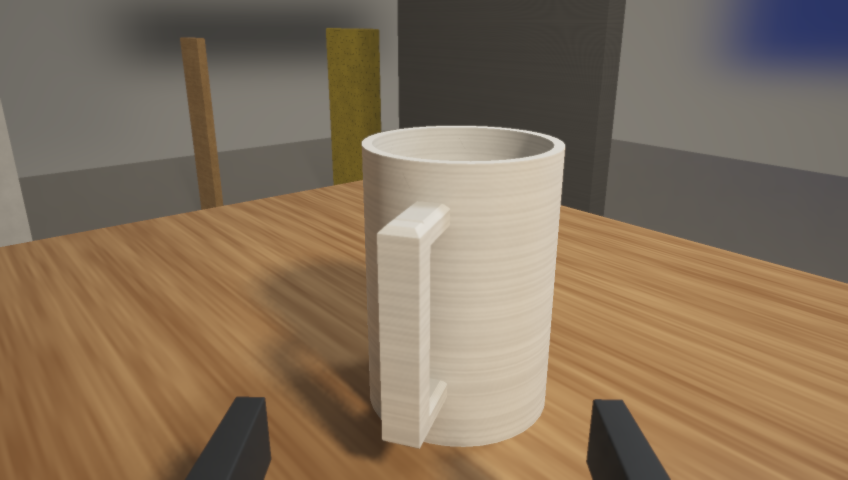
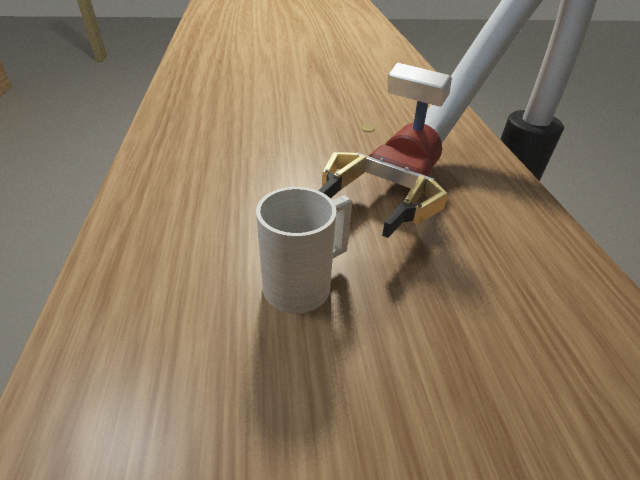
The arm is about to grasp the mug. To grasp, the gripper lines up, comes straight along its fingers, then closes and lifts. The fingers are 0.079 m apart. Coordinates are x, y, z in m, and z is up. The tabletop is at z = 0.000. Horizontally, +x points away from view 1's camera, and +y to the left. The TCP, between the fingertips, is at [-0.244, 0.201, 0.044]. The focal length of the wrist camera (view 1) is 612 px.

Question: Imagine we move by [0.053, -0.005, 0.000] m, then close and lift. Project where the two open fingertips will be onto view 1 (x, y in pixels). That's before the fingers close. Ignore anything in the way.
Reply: [323, 327] and [563, 328]

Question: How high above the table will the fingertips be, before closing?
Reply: 0.044 m

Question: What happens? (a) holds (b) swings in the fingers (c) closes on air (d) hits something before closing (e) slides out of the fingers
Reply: a

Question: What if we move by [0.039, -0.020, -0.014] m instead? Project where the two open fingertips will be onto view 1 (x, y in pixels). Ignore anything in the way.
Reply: [364, 390] and [616, 391]

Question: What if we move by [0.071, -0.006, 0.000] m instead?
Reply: [333, 304] and [555, 305]
